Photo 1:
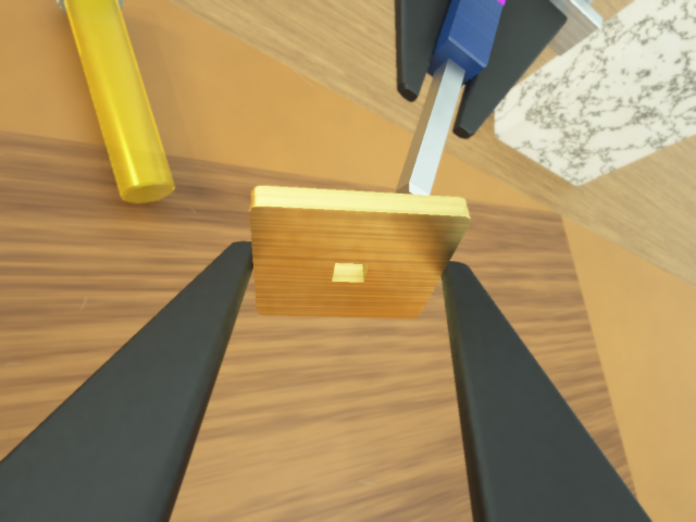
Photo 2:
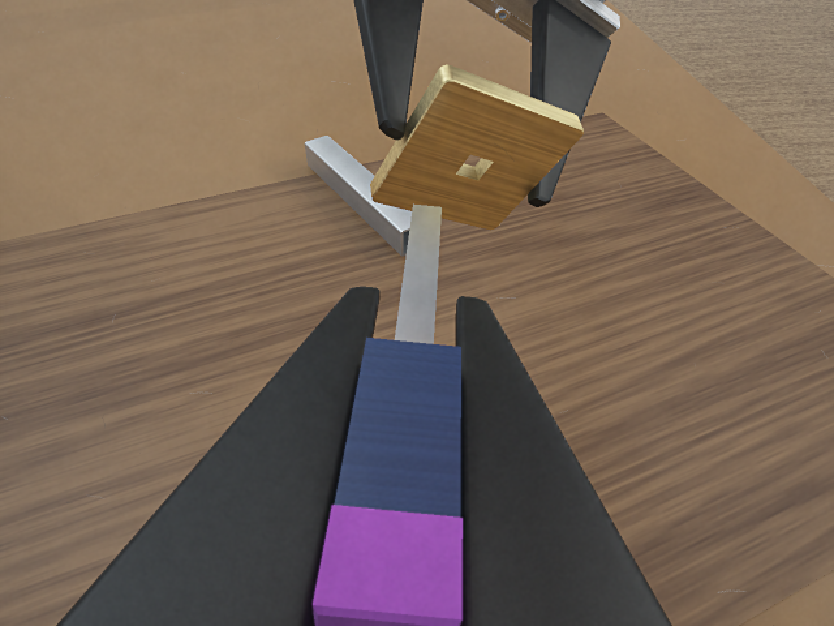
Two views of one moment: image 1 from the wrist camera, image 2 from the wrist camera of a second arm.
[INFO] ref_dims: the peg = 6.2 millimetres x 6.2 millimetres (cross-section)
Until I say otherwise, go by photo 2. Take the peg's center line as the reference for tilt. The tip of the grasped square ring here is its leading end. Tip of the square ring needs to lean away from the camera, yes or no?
No

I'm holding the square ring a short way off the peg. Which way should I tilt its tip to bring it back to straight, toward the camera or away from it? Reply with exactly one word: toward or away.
toward

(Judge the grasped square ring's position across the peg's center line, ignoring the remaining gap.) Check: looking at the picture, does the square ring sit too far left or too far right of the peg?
Too far right

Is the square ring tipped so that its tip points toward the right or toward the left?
Its tip points toward the right.

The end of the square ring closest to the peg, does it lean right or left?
It leans right.
